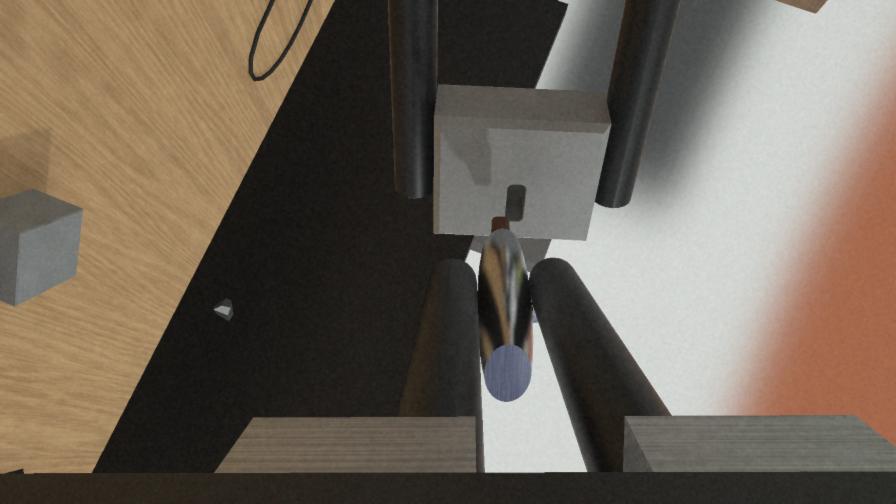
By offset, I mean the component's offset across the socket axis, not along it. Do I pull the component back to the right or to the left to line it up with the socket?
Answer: right
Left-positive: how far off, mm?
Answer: 3.9 mm
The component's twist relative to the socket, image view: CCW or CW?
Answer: CCW
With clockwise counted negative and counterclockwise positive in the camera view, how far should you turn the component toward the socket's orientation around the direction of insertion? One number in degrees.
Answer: -3°
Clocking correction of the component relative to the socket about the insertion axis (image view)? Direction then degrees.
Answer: CW 3 deg
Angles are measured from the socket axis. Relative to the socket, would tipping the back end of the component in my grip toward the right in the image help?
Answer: No
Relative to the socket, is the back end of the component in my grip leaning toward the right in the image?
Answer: Yes
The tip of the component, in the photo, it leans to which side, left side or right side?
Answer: left
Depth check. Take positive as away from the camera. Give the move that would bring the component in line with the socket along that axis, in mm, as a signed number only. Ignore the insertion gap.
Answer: -1.1
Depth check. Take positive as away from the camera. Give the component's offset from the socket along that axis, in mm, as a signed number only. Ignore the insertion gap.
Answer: +1.1
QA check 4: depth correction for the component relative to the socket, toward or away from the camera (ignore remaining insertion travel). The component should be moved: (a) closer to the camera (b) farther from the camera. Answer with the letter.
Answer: a
